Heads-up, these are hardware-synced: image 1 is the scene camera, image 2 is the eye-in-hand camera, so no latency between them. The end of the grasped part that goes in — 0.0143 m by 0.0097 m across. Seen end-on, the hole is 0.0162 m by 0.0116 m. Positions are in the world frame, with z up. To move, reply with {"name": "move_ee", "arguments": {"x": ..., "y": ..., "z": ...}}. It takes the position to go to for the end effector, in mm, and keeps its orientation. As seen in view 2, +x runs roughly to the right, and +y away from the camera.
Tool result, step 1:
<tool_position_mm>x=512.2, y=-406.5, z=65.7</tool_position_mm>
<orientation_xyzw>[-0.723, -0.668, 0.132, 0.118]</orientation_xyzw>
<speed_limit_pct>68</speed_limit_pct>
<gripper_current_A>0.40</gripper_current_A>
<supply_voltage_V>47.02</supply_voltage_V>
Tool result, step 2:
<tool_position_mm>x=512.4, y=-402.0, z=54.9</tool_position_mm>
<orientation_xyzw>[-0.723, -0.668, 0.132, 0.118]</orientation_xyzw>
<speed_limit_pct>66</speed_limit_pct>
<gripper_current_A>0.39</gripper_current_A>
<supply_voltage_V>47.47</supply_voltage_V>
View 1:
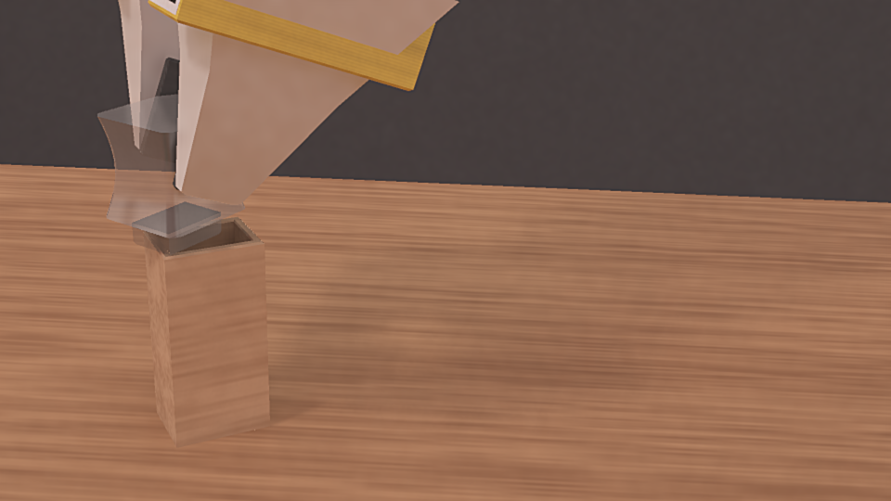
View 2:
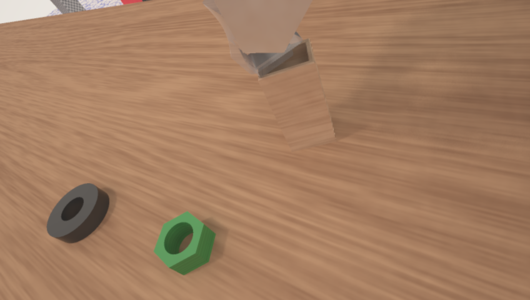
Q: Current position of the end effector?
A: x=512.4, y=-402.0, z=54.9

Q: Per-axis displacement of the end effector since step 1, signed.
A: x=0.2, y=4.5, z=-10.8

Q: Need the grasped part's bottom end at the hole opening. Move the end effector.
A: {"name": "move_ee", "arguments": {"x": 517.4, "y": -402.6, "z": 54.7}}
